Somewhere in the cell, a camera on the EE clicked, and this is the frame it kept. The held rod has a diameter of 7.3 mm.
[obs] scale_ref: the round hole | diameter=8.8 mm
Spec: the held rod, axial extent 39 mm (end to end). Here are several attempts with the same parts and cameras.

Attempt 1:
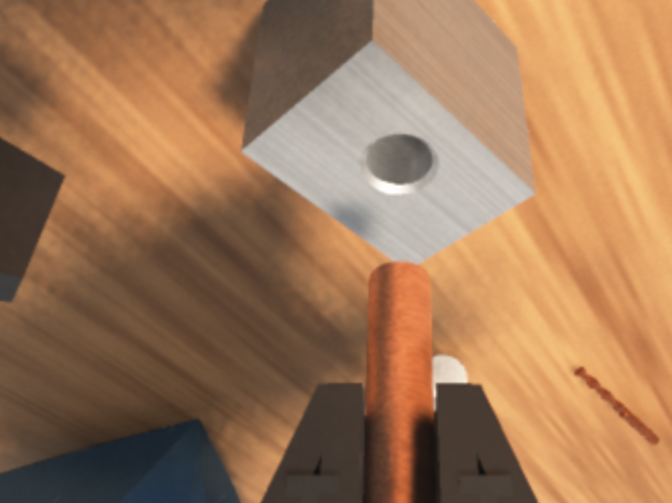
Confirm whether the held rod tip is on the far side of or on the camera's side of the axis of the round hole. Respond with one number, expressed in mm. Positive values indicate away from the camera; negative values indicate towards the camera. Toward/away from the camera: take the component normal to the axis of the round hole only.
0.0
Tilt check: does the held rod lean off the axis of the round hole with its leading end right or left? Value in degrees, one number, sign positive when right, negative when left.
0.0
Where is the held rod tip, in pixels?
[399, 281]
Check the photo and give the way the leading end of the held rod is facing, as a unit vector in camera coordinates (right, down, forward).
[0.00, -0.84, 0.54]

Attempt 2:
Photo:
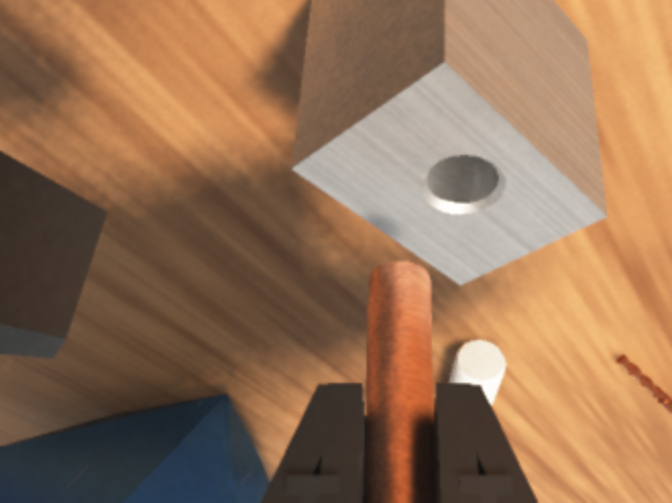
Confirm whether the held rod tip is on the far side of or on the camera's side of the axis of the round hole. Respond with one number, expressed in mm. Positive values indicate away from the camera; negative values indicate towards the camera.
+3.3
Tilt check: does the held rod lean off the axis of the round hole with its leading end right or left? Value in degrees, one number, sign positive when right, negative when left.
-1.8
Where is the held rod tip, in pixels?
[399, 281]
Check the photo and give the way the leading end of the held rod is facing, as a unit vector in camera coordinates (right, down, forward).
[0.00, -0.84, 0.54]

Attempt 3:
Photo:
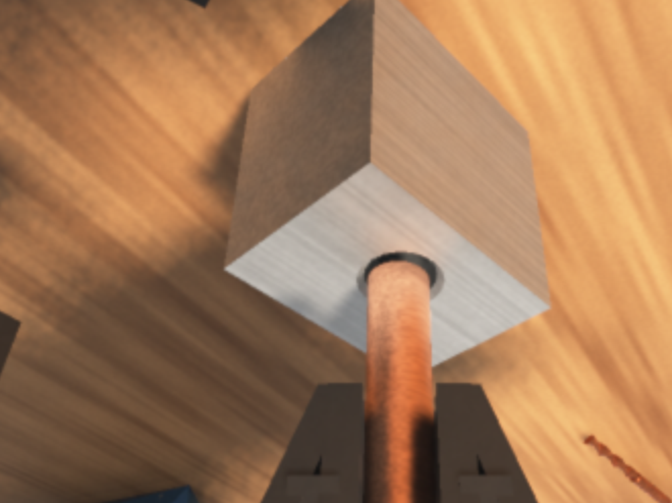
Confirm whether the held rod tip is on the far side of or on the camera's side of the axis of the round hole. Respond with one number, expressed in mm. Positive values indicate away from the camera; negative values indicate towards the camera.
-0.1
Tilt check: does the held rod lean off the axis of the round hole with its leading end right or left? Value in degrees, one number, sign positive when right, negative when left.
-0.1
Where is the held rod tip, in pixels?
[398, 281]
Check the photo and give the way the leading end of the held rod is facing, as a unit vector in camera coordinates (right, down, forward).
[0.00, -0.84, 0.54]
